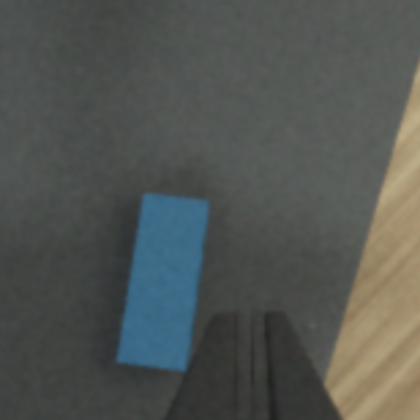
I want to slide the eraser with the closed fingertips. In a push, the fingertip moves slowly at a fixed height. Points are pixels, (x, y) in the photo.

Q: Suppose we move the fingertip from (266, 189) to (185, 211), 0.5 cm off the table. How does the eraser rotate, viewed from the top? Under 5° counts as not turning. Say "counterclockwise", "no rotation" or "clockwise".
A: counterclockwise
